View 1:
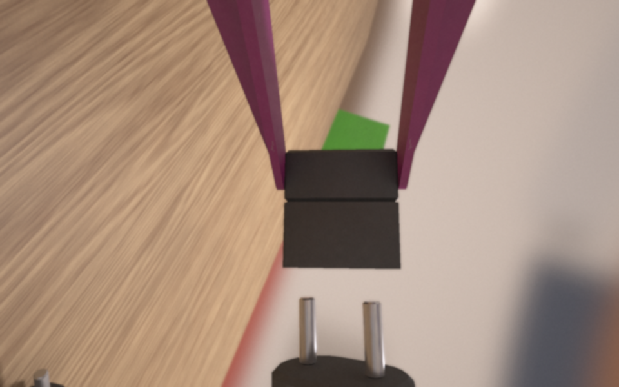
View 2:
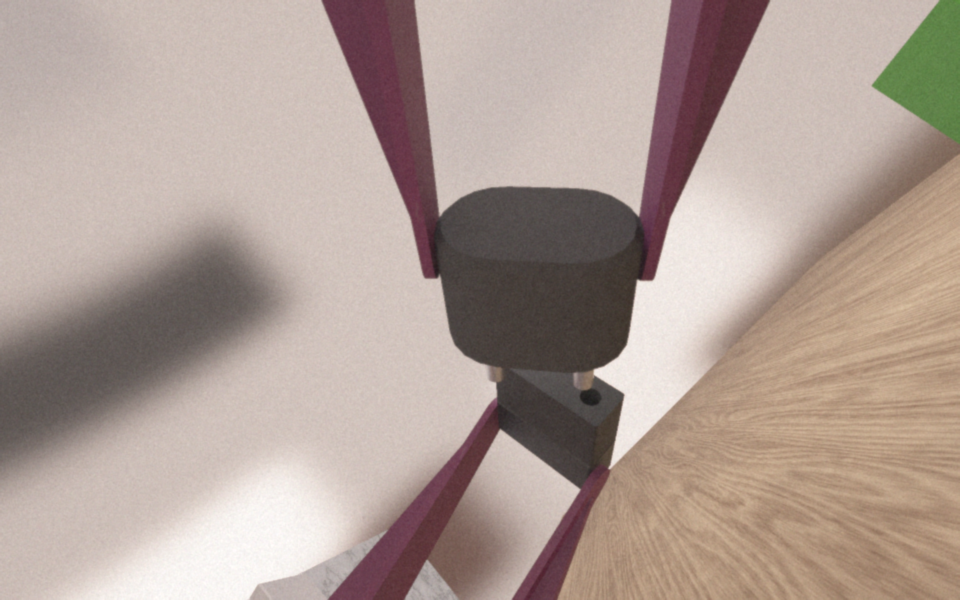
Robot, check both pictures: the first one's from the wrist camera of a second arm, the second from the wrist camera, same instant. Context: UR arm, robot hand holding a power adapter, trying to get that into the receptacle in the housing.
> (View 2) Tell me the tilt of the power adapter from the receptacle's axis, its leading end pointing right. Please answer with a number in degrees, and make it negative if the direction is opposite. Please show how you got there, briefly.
Leading end at (538, 379)
30 mm back along its center line: (537, 277)
If it were straight, that would be at (540, 278)
The difference has a component of 3.7 px left
At about 5.51 px/mm, that's 3.7 / 5.51 = 0.7 mm
Its back end leans asin(0.7 / 30) = 1° that way, so its leading end points right
=> 1
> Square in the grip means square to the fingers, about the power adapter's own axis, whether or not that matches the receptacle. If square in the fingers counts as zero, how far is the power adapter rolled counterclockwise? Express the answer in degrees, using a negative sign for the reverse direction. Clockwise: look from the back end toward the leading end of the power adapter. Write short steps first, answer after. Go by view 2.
Across its leading end, its midline runs from (486, 375) to (592, 384)
Square in the fingers, that would run from (486, 378) to (592, 380)
So it's rolled about 5° clockwise
=> -5
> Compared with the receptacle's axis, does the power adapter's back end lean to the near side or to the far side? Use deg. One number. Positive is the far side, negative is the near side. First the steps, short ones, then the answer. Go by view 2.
If it were straight, the power adapter would be seen about 37° from end-on
It's seen about 38° from end-on
Its back end leans 38 - 37 = 1° to the far side, so its leading end points to the near side
=> 1
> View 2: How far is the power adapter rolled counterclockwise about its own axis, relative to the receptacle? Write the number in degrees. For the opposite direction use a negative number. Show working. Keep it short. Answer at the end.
Across its leading end, its midline runs from (486, 375) to (592, 384)
Matched to the receptacle, that would run from (499, 354) to (582, 407)
So it's rolled about 33° counterclockwise
=> 33
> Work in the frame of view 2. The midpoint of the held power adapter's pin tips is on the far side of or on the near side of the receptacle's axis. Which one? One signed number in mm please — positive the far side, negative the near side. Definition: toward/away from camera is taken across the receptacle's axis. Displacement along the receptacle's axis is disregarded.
-7.1
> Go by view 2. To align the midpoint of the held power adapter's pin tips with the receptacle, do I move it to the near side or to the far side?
far side
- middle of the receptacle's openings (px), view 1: (340, 268)
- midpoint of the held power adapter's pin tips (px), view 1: (337, 299)
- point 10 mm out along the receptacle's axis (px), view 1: (341, 306)
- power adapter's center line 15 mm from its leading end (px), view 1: (339, 364)
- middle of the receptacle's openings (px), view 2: (557, 375)
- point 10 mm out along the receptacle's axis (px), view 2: (558, 347)
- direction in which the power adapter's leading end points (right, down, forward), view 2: [0.08, 0.72, 0.69]
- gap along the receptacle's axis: 7.3 mm
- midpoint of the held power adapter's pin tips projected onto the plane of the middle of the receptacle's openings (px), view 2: (538, 399)
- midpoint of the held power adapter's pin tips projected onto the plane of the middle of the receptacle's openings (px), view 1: (337, 268)
